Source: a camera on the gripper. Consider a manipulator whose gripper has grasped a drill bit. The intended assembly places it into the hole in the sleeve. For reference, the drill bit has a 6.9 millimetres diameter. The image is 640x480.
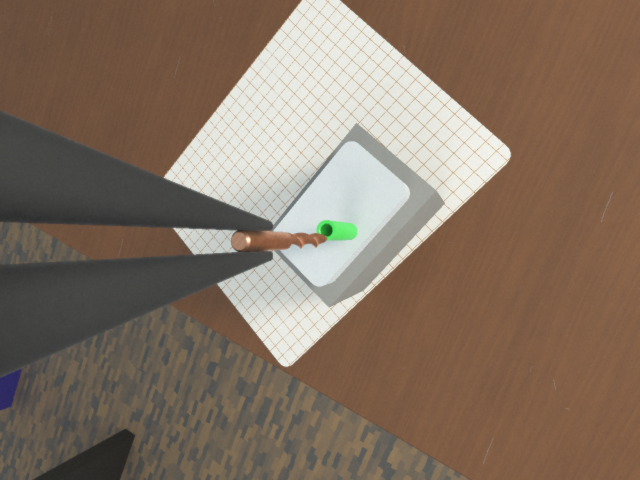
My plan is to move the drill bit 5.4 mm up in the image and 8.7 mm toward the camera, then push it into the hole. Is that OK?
No. That move goes the wrong way. Move the drill bit 5.4 mm up in the image and 8.7 mm away from the camera. Then push it straight in.
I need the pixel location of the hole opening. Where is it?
(326, 230)
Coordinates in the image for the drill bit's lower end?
(320, 240)
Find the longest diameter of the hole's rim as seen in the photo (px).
13
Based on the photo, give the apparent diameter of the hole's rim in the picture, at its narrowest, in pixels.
12
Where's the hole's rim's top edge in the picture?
(326, 223)
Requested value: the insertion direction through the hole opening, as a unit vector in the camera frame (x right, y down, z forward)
[0.35, -0.01, 0.94]
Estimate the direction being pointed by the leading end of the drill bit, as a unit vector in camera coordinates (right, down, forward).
[0.35, -0.01, 0.94]
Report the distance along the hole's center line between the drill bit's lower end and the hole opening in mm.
30.8 mm
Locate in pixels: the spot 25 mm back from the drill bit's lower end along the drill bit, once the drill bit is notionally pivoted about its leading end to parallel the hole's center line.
(299, 240)
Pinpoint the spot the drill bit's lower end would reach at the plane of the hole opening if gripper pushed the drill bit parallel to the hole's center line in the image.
(340, 240)
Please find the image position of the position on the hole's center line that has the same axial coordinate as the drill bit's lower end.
(304, 228)
